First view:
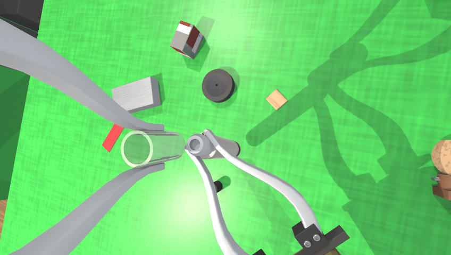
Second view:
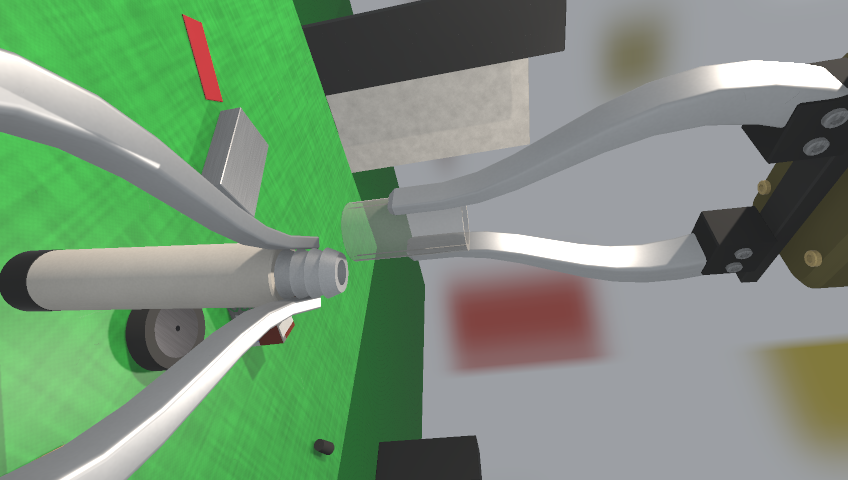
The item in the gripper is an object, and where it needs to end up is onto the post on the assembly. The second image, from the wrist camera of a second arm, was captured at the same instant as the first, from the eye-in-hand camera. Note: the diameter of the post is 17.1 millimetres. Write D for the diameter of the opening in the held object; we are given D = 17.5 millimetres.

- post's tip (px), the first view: (194, 144)
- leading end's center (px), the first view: (173, 145)
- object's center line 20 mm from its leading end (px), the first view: (157, 146)
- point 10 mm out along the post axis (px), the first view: (188, 143)
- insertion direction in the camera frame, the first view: [0.25, 0.12, 0.96]
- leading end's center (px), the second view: (353, 232)
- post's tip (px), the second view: (341, 272)
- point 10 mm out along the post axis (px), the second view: (370, 271)
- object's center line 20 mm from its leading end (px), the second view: (406, 226)
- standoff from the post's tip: 1.2 mm
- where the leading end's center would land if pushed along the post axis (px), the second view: (349, 232)
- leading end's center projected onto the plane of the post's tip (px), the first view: (173, 145)
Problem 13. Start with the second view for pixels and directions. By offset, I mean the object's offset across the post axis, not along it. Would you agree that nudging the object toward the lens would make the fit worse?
No
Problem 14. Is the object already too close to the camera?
No
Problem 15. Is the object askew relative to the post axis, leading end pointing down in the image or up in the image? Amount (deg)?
3.5° down
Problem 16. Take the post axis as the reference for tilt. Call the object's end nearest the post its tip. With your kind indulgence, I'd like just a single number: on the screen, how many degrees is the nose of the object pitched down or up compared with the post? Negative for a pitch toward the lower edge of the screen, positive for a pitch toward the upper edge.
-3.5°
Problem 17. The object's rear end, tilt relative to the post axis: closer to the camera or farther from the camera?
closer
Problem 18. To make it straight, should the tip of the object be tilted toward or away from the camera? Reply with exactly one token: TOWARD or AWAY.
TOWARD
